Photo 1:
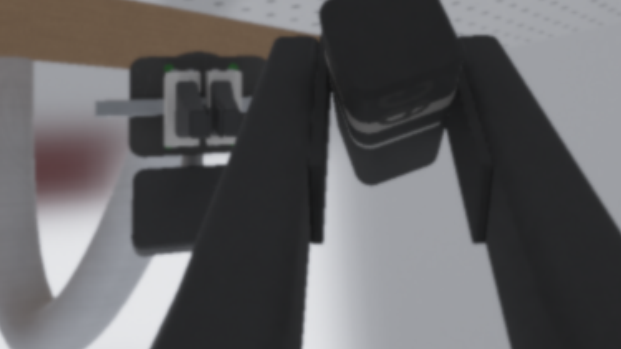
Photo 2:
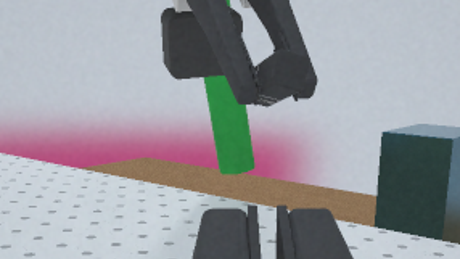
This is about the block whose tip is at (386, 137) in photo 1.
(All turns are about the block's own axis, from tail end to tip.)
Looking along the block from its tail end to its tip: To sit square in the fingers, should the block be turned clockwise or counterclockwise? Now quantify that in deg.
clockwise, 19 deg
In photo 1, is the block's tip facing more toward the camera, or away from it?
away
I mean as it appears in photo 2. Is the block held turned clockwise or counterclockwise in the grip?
clockwise
